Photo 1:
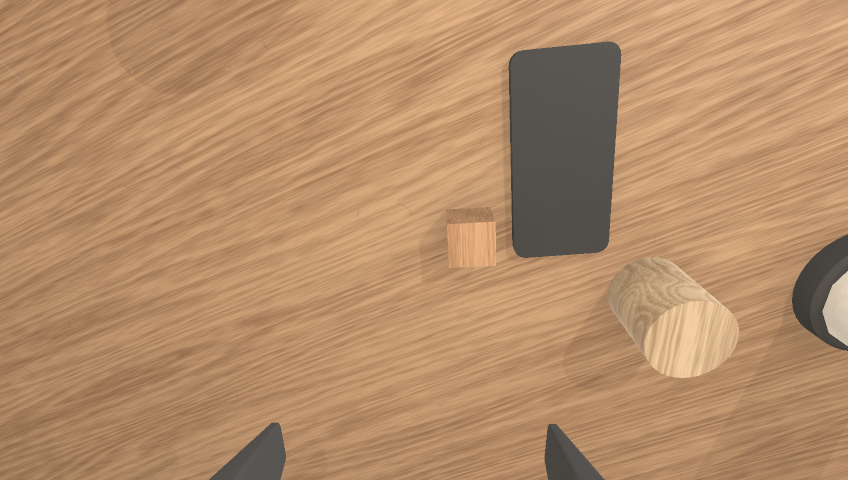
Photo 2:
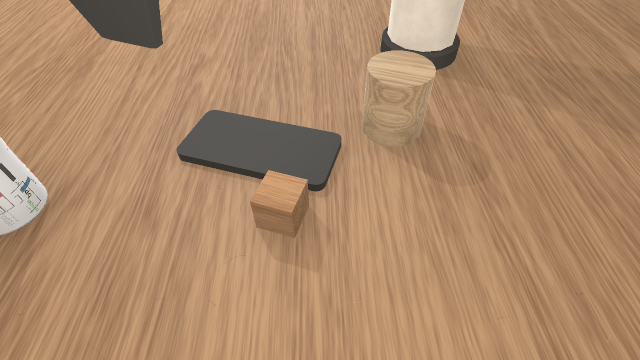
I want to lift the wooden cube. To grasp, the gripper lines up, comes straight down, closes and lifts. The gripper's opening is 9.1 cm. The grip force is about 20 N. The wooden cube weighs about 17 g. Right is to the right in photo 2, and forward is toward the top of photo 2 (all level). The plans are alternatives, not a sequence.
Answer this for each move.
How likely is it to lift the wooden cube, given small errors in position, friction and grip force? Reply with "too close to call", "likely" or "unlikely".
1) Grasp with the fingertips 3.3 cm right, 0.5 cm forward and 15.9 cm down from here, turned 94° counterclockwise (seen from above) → unlikely
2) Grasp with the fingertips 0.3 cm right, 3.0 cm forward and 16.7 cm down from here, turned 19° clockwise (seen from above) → likely
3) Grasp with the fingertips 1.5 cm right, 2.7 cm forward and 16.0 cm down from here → likely
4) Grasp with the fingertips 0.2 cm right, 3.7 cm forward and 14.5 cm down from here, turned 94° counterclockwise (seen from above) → unlikely
